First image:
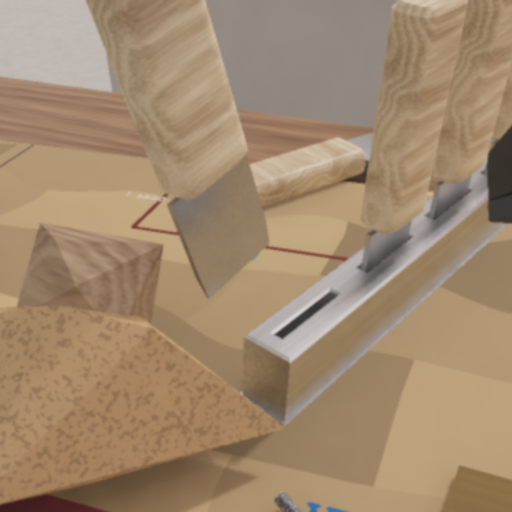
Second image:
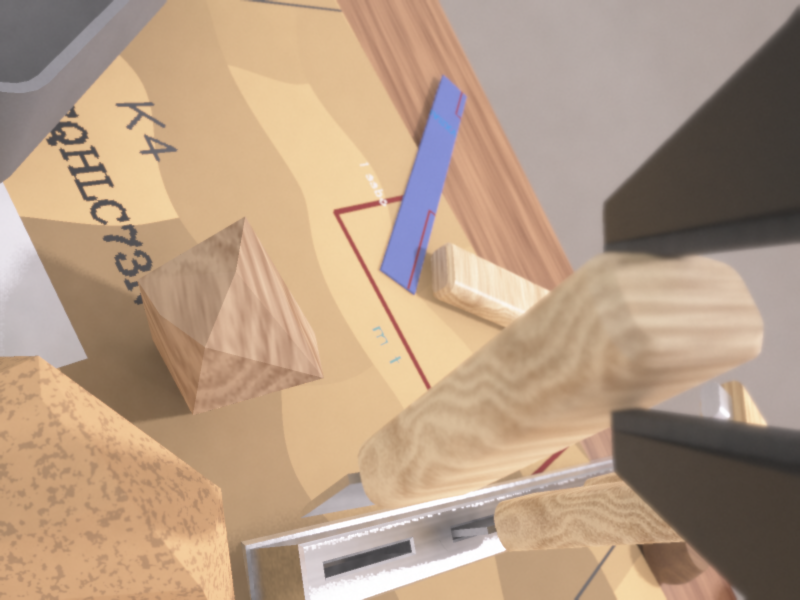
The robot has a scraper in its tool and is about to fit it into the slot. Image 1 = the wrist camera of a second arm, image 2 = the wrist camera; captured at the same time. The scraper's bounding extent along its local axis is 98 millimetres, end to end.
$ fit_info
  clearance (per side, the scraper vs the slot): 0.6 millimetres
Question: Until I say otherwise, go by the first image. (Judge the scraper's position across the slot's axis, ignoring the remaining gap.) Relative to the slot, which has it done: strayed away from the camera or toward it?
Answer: toward
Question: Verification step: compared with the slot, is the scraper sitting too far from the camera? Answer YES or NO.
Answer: NO
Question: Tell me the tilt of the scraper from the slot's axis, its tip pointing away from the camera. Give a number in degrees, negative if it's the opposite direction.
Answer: 5
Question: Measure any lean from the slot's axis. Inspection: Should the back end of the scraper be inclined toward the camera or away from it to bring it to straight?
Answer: The back end should be inclined 5° away from the camera.
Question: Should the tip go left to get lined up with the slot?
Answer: no
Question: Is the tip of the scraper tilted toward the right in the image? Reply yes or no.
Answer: yes
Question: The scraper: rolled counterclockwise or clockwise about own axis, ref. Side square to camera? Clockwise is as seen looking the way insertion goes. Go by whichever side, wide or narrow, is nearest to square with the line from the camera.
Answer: counterclockwise
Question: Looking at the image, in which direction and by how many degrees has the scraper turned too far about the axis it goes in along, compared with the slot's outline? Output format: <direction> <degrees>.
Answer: clockwise 3
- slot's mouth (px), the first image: (307, 312)
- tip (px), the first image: (239, 270)
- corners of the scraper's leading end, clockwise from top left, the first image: (206, 298), (267, 242), (269, 243), (209, 299)
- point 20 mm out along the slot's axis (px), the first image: (313, 255)
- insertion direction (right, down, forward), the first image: [-0.04, 0.75, 0.65]
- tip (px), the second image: (354, 506)
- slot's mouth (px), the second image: (372, 557)
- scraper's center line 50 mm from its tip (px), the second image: (465, 438)
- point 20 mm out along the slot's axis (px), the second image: (425, 554)
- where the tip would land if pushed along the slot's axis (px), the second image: (312, 512)
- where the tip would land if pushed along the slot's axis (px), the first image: (237, 317)
